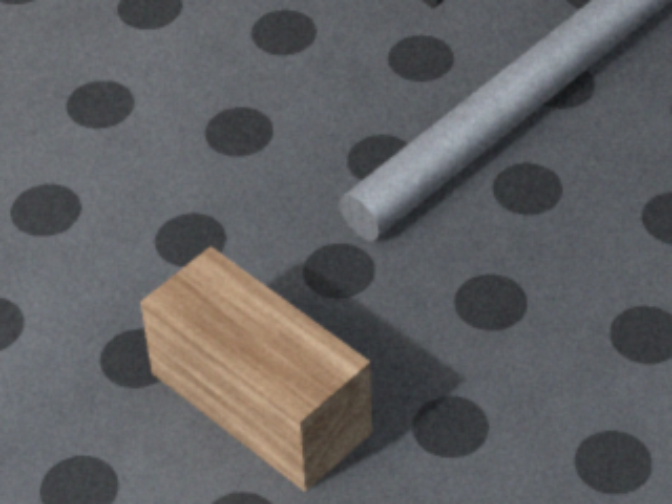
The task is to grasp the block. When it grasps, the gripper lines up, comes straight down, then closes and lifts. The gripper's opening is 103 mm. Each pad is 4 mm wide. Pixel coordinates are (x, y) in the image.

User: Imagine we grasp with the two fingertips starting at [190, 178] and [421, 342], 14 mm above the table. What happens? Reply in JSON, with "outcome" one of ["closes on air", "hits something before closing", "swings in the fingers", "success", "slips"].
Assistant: {"outcome": "closes on air"}
